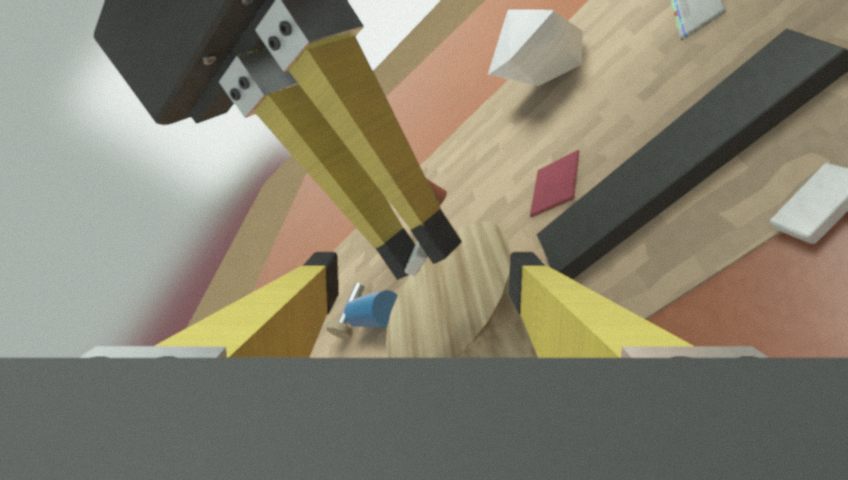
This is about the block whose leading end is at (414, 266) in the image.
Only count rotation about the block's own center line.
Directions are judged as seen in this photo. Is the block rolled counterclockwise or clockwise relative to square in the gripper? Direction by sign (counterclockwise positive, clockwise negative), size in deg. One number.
23.3
